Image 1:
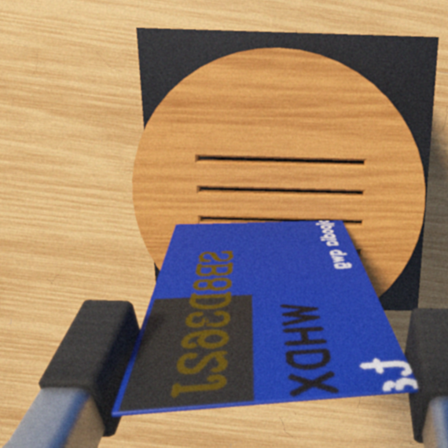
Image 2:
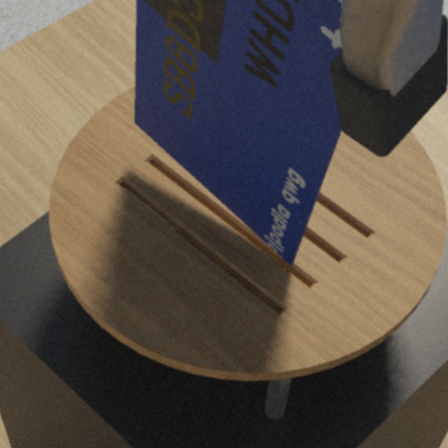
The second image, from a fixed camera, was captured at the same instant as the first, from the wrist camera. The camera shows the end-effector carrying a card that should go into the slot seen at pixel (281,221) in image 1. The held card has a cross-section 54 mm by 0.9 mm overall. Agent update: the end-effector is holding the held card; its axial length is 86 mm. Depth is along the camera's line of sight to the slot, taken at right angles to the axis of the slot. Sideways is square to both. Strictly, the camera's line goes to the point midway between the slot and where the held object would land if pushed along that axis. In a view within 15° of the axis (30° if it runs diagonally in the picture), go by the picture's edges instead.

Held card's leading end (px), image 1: [261, 223]
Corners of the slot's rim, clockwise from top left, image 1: [202, 217], [360, 221], [359, 225], [202, 222]
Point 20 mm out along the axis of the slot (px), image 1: [274, 240]
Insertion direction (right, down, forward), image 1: [-0.01, -0.28, 0.96]
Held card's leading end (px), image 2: [211, 191]
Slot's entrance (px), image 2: [227, 218]
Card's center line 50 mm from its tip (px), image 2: [231, 66]
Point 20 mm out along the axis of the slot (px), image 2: [231, 164]
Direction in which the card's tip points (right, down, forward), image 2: [0.00, 0.36, 0.93]
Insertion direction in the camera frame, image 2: [0.04, 0.52, 0.85]
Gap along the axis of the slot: 4.4 mm
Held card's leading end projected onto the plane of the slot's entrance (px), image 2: [210, 203]
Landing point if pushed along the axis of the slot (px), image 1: [262, 219]
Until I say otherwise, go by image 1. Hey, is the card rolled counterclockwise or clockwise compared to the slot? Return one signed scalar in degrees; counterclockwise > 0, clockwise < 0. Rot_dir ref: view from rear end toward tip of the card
0
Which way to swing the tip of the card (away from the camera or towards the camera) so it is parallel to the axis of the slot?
Away
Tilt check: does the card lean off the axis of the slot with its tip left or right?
Left
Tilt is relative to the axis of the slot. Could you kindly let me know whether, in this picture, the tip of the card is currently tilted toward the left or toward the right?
The tip is tilted toward the left.
